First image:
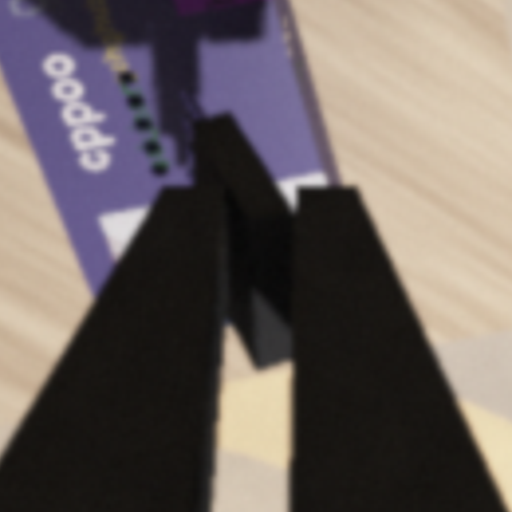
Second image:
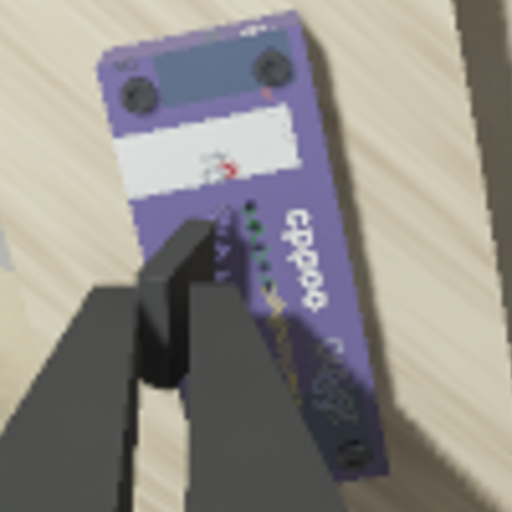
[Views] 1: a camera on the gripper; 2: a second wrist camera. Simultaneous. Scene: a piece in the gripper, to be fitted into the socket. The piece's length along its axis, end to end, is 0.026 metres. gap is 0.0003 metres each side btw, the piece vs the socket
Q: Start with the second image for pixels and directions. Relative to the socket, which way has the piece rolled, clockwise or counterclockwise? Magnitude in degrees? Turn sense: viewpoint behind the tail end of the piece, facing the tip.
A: 13° clockwise
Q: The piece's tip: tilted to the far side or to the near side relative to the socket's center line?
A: Near side
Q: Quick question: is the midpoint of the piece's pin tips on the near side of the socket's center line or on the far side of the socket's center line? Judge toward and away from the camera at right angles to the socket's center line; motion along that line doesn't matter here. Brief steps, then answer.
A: The second image: tip at (225, 247), socket at (260, 248)
The first image: tip at (189, 146), socket at (143, 124)
Let g be the gap along the axis, d the offset away from the second image's camera, and s the offset to the right in the second image
s ≈ -5.3 mm
In the second image it looks -0.2 mm out along the axis: 0.38 g + 0.93 d + 0.04 s = -0.2
In the first image it looks 2.0 mm out along the axis: 0.67 g - 0.74 d + 0.08 s = 2.0
Solving: g = 2.5 mm, d = -1.0 mm
Final answer: Near side
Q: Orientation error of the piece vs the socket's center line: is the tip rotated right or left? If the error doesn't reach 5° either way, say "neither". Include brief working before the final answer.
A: Tip at (225, 247)
20 mm back along its center line: (171, 313)
If it were straight, that would be at (222, 302)
The difference has a component of 51.1 px left
At about 7.28 px/mm, that's 51.1 / 7.28 = 7.0 mm
Its tail end leans asin(7.0 / 20) = 20° that way, so its tip points right
Final answer: Right
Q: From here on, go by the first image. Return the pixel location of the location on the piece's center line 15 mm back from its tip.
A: (235, 225)
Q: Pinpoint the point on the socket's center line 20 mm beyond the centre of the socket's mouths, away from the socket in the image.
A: (131, 260)
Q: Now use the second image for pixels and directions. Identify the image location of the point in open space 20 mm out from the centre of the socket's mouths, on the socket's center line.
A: (261, 302)
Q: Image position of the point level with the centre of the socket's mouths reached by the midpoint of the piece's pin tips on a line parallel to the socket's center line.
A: (226, 242)
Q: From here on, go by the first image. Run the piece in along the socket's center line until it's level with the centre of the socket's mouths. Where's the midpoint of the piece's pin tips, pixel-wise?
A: (190, 131)
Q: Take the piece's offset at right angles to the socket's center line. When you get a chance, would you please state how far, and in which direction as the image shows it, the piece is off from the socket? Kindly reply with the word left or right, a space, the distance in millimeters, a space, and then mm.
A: right 5.3 mm
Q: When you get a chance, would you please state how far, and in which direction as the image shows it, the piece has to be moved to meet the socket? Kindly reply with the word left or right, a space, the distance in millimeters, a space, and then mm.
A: left 5.3 mm
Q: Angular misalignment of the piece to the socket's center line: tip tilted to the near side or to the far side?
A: Far side
